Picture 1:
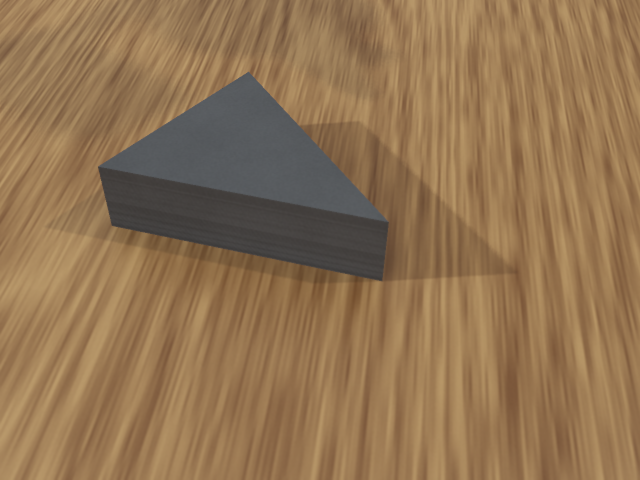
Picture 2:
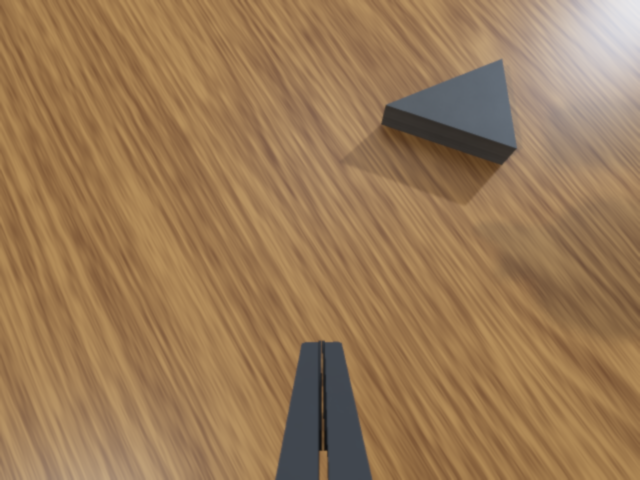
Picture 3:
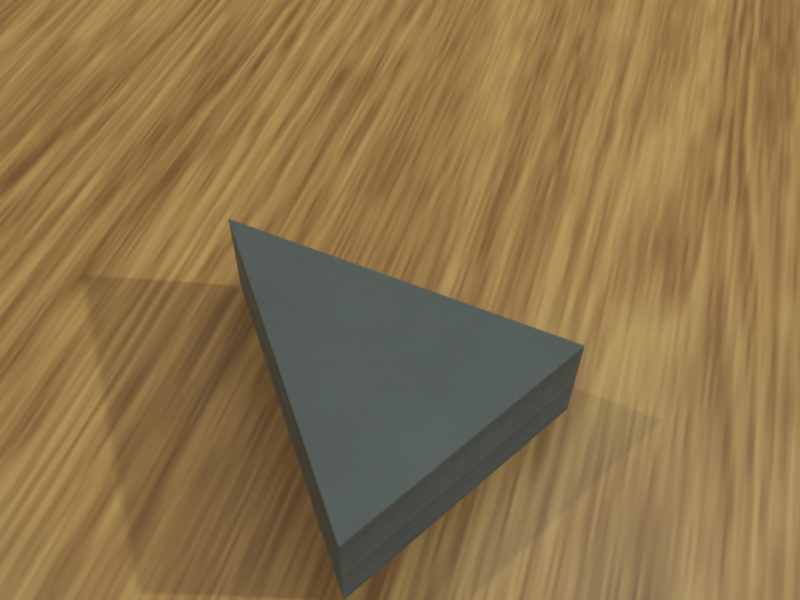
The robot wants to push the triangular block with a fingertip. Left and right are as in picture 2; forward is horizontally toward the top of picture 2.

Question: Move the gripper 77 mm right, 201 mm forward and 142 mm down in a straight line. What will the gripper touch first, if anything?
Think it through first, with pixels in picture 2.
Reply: Path of the gripper's tip: [321, 349] to [429, 62]
Height above the table: 170 mm to 29 mm
Nothing is in the way.
Answer: Nothing
